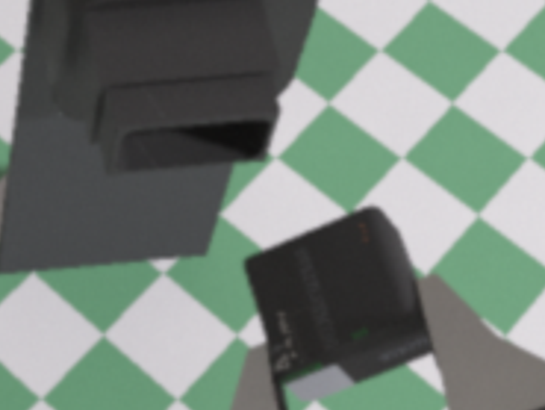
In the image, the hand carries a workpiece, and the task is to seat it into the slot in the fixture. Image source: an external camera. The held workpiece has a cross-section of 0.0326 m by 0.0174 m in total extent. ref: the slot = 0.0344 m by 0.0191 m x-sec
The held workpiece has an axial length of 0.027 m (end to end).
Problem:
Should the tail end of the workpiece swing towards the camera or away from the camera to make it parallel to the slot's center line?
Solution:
Away
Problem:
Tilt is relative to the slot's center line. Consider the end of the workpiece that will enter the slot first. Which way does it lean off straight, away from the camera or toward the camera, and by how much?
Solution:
Away from the camera, 7°
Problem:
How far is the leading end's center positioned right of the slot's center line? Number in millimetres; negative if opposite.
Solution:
21.5
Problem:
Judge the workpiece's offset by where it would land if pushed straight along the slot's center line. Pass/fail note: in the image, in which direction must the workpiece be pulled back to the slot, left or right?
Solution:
Left
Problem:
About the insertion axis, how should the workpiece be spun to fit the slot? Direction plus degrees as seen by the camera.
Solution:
CW 31°
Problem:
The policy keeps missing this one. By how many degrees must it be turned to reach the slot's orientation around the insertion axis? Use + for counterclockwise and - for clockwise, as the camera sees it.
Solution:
-31°
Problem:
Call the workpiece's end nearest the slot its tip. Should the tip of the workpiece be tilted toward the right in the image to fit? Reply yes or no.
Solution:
yes
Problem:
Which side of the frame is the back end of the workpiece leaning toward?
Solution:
Right
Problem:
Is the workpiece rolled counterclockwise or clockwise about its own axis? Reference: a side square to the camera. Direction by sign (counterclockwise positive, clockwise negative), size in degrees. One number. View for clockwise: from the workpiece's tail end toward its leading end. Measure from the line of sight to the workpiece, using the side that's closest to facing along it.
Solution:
13
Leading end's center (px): (321, 248)
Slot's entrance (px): (192, 145)
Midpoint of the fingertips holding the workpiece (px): (344, 315)
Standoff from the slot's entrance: 29.6 mm
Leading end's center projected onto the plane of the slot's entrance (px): (287, 129)
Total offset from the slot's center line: 21.6 mm
